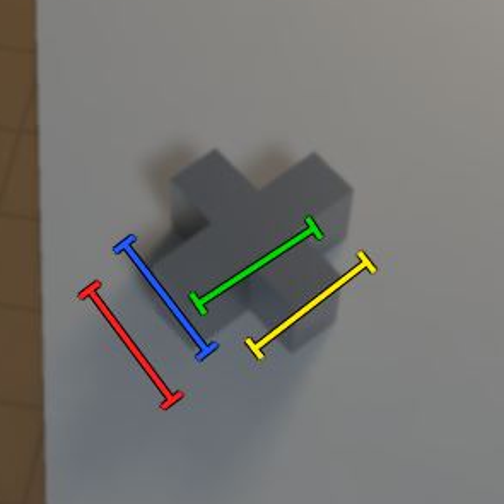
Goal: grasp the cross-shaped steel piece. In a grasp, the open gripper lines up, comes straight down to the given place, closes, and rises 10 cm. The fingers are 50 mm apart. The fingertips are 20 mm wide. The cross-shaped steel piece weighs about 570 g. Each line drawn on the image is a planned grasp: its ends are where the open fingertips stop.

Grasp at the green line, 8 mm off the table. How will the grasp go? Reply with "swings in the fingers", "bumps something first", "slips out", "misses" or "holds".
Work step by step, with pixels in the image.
Open fingertips: (198, 303) and (314, 228)
Way in: a finger hits the cross-shaped steel piece at (316, 161).
Answer: bumps something first
